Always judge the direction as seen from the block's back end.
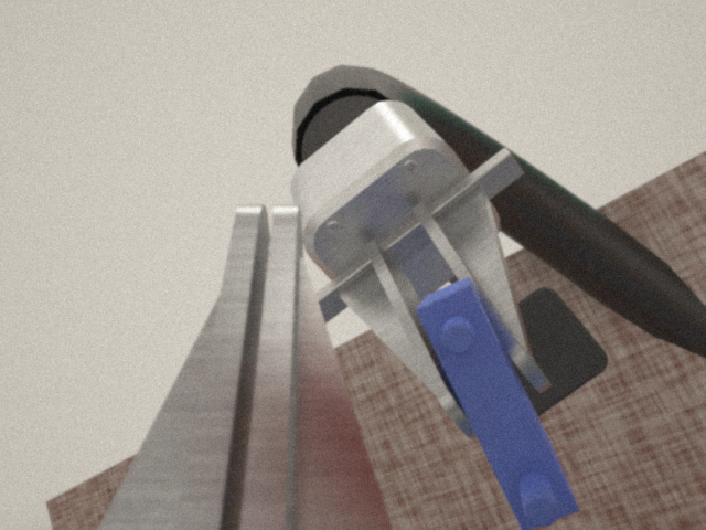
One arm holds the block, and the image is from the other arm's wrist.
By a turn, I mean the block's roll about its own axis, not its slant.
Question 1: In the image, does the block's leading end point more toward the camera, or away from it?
toward
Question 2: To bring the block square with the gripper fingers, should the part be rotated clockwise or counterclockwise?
clockwise
